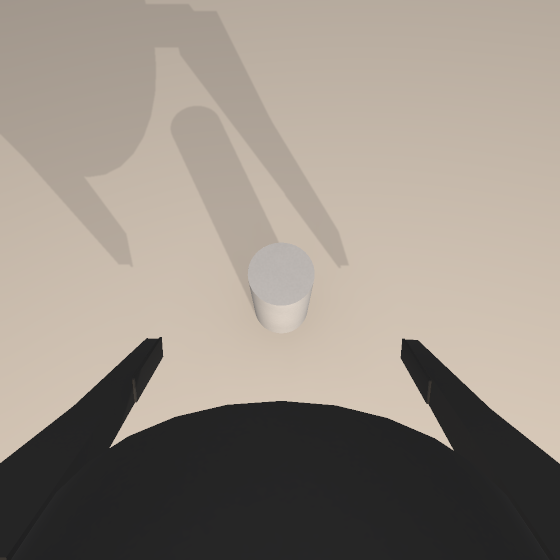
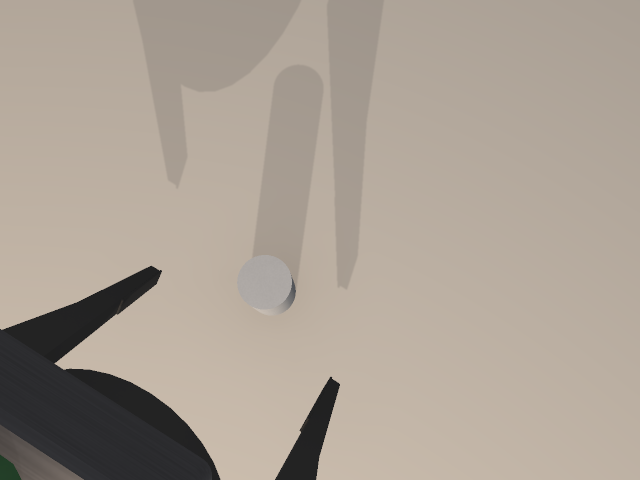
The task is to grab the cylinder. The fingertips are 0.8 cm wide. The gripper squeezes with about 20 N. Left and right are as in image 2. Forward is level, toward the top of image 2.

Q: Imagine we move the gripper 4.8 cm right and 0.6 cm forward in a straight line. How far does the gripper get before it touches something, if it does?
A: About 4.1 cm
